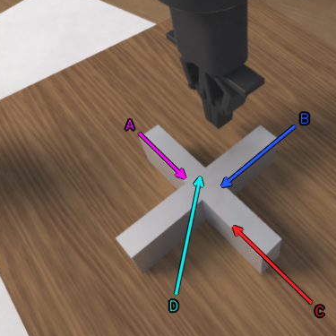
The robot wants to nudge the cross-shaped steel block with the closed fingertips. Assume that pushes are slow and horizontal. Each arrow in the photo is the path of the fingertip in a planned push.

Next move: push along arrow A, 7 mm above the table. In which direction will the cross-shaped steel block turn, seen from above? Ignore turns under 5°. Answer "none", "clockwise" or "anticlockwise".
none
